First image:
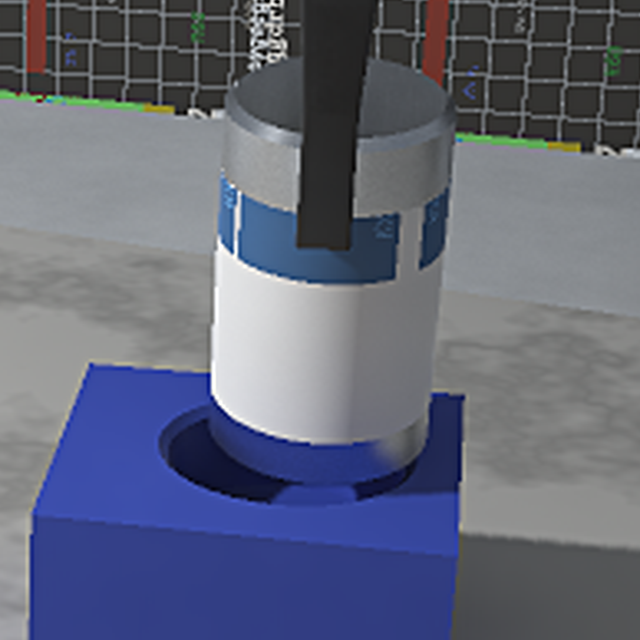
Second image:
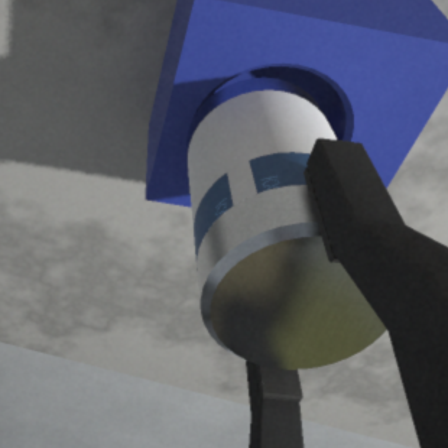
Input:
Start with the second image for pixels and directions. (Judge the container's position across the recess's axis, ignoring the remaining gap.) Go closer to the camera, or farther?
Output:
Farther.

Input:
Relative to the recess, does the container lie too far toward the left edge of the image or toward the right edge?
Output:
It lies too far toward the left edge.

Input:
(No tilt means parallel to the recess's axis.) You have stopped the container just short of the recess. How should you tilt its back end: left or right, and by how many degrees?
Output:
Left, 3°

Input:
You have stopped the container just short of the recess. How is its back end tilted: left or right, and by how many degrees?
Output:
Right, 3°

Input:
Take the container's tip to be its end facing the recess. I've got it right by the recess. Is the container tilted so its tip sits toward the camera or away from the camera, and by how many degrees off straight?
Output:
Tip away from the camera, 6°
